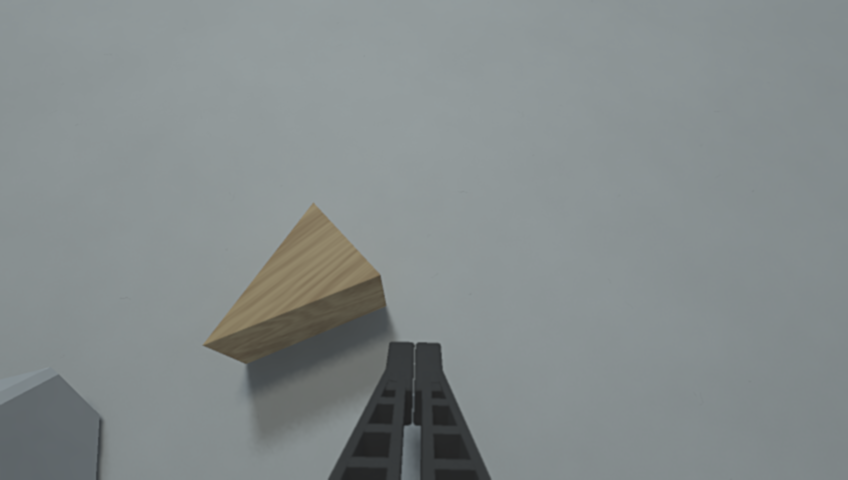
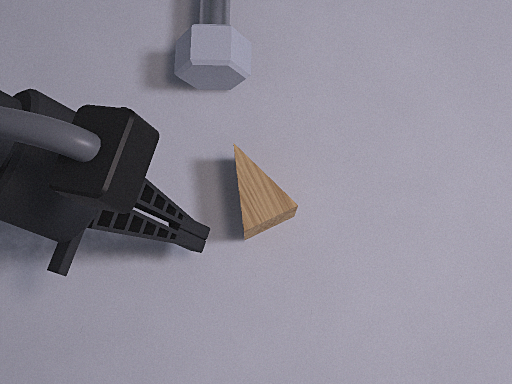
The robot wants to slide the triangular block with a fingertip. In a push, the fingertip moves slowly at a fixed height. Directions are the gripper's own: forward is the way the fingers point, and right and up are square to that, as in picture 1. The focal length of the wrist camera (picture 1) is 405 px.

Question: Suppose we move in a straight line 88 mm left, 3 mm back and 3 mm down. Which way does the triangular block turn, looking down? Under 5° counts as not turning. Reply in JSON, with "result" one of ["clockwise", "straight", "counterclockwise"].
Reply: {"result": "straight"}
